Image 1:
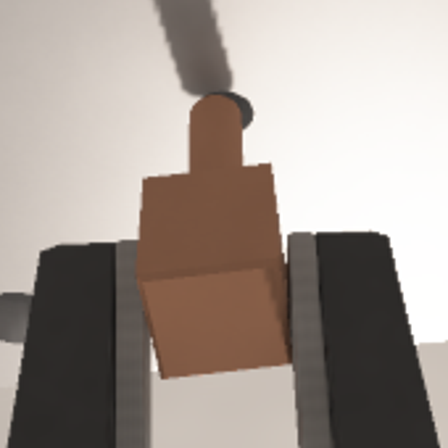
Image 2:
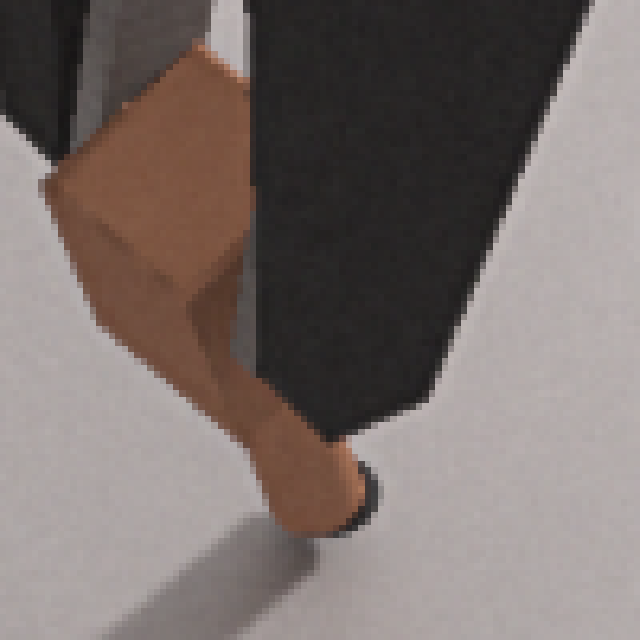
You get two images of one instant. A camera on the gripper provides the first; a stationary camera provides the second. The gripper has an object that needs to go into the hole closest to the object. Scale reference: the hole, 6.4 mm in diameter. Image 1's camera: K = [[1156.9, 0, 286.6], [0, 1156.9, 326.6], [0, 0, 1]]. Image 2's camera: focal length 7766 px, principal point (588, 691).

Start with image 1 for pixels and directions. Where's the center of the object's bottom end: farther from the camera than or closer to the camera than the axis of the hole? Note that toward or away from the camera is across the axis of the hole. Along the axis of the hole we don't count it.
Closer
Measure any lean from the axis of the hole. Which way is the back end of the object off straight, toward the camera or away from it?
Toward the camera, by 13°.
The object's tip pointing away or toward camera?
away
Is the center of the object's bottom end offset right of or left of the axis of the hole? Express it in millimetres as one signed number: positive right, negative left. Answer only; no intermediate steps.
-0.9
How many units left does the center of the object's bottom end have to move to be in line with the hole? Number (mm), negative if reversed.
-0.9
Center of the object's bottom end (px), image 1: (215, 118)
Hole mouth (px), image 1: (223, 114)
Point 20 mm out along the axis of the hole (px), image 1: (230, 259)
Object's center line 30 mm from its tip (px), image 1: (217, 299)
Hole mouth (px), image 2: (322, 494)
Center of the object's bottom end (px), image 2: (315, 493)
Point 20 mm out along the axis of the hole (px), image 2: (314, 256)
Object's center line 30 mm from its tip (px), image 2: (202, 200)
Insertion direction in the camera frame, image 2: [-0.01, 0.61, 0.79]
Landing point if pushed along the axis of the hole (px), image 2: (316, 513)
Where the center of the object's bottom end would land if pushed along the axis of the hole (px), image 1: (214, 106)
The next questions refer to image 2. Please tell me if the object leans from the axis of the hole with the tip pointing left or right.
Right
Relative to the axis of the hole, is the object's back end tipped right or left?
Left
